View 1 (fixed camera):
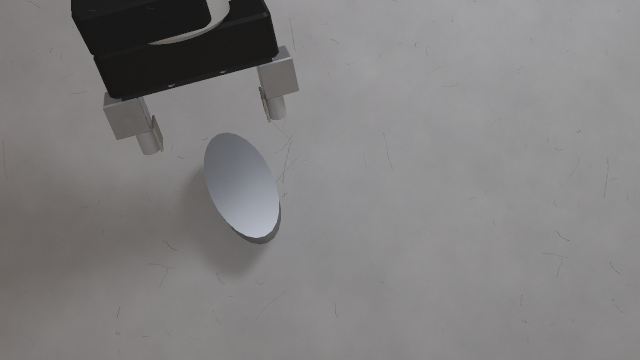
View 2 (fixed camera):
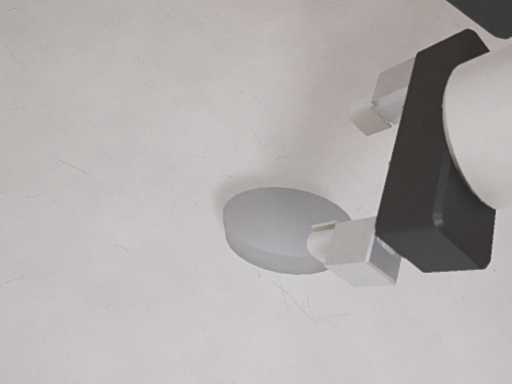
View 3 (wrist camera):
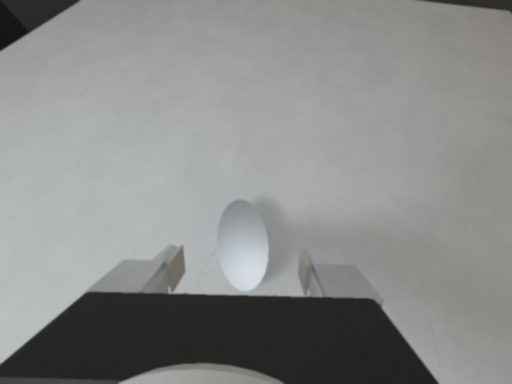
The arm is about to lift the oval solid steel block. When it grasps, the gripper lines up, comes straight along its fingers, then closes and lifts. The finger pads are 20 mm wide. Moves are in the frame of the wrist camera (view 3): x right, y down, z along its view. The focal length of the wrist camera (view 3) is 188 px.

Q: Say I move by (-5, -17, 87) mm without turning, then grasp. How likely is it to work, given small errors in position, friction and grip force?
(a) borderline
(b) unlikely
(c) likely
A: a

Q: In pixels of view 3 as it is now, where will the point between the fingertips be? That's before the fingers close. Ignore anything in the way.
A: (243, 217)

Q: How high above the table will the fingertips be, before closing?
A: 31 mm

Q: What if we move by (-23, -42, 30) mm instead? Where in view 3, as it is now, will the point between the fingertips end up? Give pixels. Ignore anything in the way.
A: (216, 194)

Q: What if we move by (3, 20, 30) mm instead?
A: (248, 270)

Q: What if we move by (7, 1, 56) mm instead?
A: (253, 240)

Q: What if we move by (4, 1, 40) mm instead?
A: (249, 244)
